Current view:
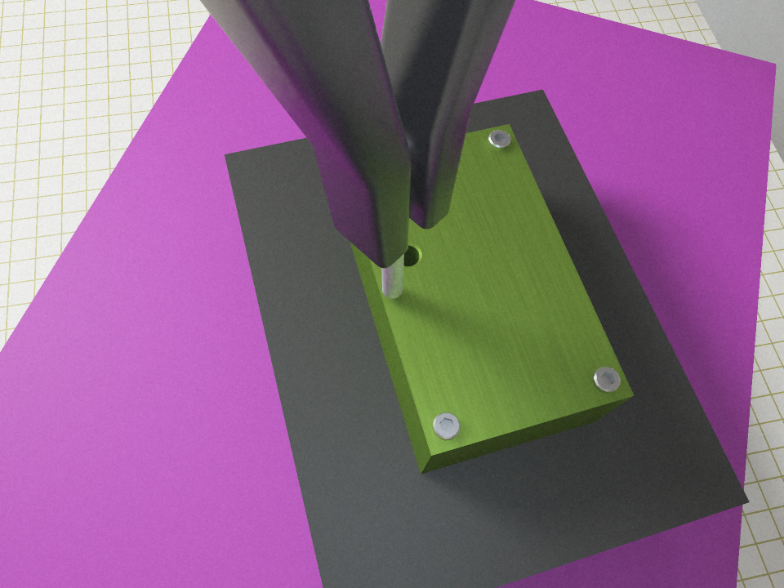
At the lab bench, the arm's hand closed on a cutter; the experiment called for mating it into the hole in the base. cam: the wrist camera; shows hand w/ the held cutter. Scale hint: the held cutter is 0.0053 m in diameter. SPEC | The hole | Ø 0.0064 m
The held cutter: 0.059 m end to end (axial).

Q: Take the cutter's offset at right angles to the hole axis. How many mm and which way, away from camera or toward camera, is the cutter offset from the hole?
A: 11.9 mm toward the camera.
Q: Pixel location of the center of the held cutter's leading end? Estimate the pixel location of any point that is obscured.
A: x=392, y=290
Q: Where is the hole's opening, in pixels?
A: x=407, y=254
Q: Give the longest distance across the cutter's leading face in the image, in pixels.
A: 16 px
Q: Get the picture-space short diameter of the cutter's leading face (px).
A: 15 px
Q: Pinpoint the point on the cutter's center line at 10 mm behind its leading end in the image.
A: x=392, y=273
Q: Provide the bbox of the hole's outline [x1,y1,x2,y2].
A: [395, 244, 419, 265]
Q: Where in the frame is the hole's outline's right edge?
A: x=419, y=256
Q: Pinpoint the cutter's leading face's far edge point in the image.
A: x=393, y=282
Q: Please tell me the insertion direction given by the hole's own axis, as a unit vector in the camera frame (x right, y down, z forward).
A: [-0.05, 0.41, 0.91]
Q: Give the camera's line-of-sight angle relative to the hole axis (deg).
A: 28°
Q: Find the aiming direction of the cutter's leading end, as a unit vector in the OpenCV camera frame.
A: [0.00, 0.41, 0.91]
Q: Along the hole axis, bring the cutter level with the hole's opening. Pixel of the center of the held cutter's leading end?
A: x=392, y=293
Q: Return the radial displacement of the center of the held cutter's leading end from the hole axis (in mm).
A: 12.2 mm
